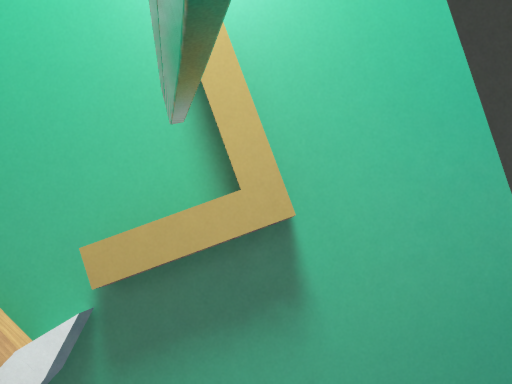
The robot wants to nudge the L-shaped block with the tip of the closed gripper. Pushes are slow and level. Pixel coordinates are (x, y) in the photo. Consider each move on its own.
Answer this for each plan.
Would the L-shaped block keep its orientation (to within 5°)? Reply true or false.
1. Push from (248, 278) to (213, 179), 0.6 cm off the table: true
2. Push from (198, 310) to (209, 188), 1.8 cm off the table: true
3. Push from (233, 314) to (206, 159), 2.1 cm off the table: true
